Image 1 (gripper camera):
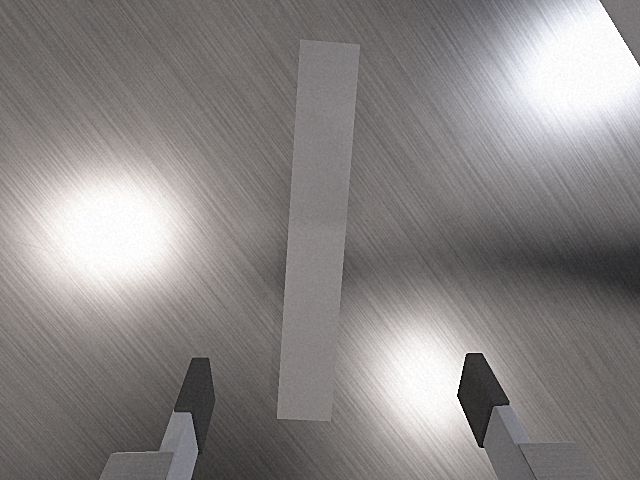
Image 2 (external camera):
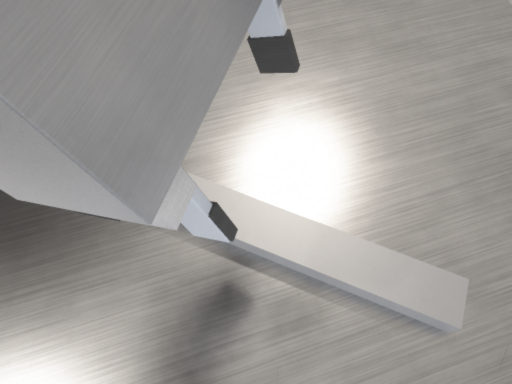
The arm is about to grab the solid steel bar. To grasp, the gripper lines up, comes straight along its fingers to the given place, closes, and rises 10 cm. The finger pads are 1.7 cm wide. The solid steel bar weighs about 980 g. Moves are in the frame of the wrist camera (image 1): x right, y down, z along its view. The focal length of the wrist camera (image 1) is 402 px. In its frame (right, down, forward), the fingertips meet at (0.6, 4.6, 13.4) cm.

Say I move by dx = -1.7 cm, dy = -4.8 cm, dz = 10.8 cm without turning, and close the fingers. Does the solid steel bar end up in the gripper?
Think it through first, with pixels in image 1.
Open fingertips: (233, 236) and (370, 235)
Their height above the table: 1.0 cm
Way in: clear.
The fingers overlap it by 1.1 cm from their tips.
Width at the pads: 3.3 cm
Once gripped, the pads press on it head-on.
Weight: about 980 g
Center of mass: (316, 239)
The pads can hold that.
Answer: Yes

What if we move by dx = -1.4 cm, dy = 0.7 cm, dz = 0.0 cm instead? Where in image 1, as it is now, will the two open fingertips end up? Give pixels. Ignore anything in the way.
(169, 400) and (418, 395)

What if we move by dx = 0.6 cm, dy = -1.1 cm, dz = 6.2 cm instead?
(258, 312) and (427, 310)

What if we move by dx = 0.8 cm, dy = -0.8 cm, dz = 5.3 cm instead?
(261, 322) and (439, 320)

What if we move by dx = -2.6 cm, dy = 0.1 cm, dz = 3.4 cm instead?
(171, 354) and (370, 351)

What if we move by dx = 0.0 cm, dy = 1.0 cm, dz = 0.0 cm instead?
(212, 408) and (460, 403)

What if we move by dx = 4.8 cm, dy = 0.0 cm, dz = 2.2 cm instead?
(353, 359) and (563, 355)

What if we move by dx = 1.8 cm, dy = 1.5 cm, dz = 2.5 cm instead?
(274, 395) and (482, 391)
